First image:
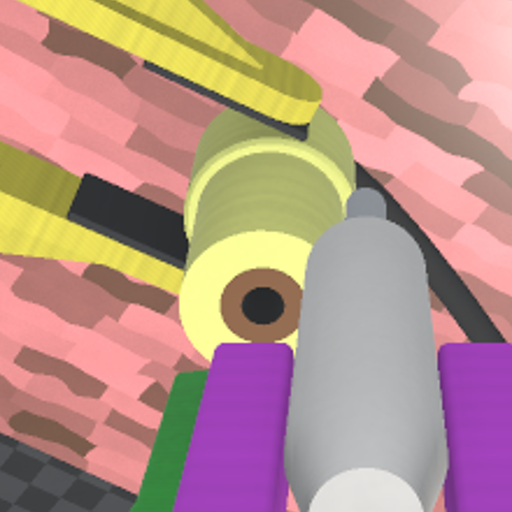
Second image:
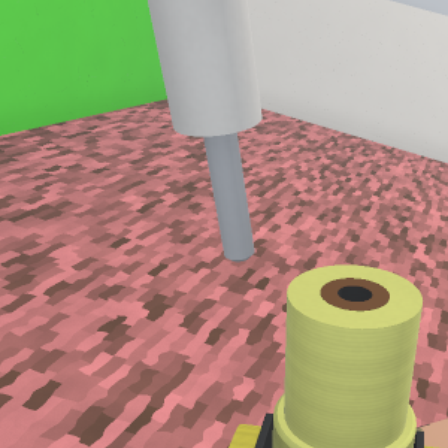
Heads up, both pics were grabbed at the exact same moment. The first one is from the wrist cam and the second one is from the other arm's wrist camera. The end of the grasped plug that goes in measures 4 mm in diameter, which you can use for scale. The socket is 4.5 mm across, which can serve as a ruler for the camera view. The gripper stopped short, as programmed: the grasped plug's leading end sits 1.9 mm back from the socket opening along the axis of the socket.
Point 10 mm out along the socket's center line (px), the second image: (361, 220)
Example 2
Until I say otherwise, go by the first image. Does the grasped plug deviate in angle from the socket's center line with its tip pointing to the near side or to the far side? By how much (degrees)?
8° to the far side
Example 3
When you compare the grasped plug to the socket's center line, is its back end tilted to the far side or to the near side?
Near side
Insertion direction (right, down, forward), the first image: [-0.03, -0.29, 0.96]
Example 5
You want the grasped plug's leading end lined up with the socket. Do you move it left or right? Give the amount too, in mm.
10.2 mm left
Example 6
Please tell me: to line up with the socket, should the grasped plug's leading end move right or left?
Left
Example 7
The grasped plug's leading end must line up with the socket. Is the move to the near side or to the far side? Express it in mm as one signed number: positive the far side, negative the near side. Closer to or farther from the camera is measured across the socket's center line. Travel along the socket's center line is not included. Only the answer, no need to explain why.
12.5
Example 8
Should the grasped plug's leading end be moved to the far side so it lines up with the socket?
Yes
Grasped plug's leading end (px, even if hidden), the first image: (365, 205)
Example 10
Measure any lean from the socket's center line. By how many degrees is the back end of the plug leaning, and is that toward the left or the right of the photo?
2°, toward the left.
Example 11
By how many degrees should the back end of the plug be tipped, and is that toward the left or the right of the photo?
2°, toward the right.
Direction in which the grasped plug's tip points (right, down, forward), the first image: [0.00, -0.16, 0.99]
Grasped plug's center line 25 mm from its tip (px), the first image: (365, 307)
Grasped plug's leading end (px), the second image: (240, 256)
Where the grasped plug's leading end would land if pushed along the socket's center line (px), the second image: (240, 269)
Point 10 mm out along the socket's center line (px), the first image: (258, 361)
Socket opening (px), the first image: (263, 305)
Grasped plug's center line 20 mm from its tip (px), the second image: (215, 104)
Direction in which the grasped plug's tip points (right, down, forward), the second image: [0.06, 0.84, 0.54]
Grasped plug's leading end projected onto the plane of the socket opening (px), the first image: (365, 196)
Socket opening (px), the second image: (355, 293)
